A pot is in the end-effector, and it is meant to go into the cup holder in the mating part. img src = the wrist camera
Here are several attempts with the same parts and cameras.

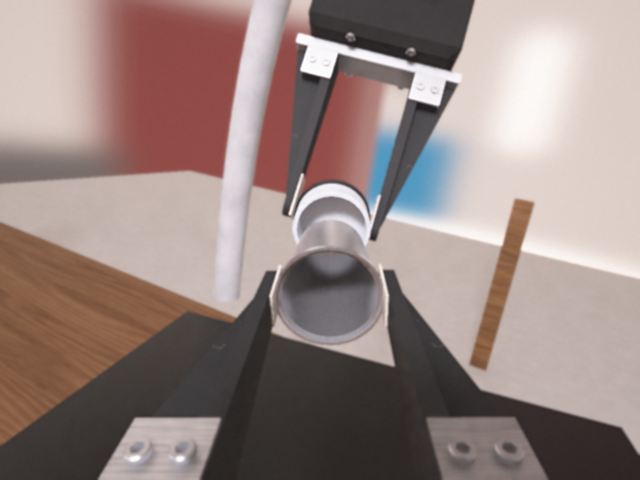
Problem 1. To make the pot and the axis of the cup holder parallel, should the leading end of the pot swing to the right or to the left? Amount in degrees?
0.0°

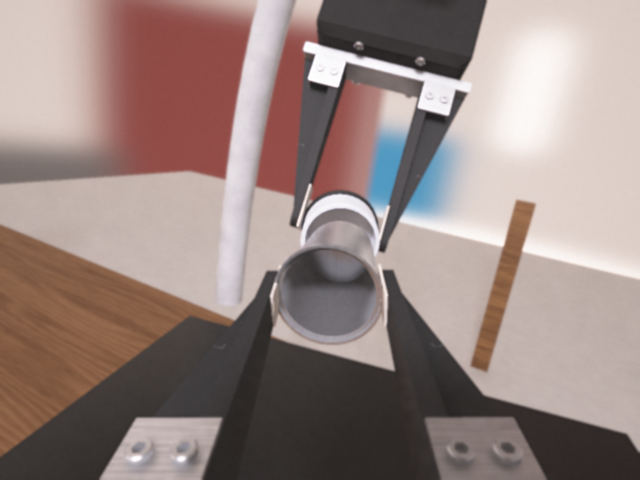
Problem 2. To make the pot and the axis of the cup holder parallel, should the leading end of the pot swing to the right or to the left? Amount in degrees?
6.4° left

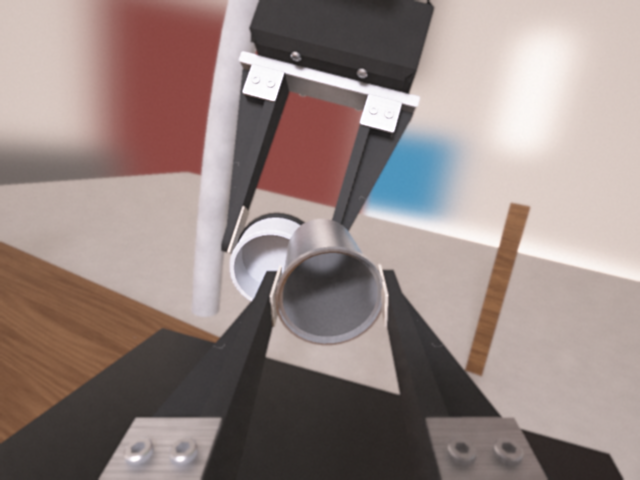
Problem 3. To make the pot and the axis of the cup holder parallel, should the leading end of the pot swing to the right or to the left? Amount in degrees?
7.0° right

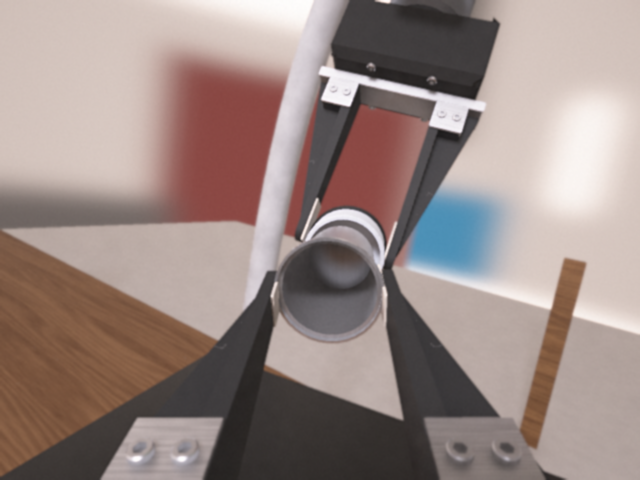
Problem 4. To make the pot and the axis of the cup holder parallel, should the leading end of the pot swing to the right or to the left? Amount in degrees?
0.0°

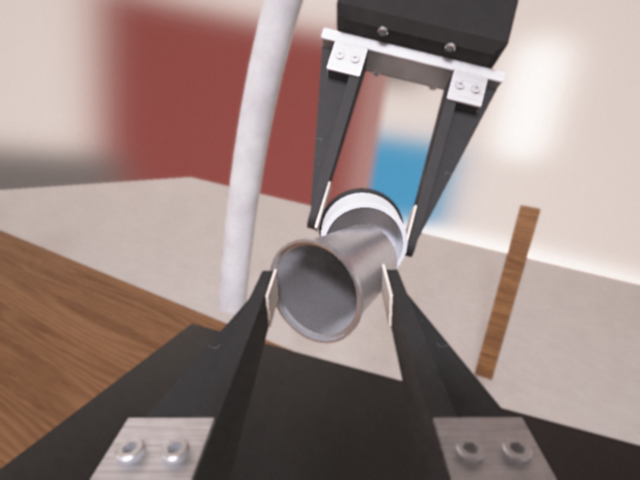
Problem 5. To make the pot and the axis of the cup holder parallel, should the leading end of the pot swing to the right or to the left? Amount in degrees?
29.4° left
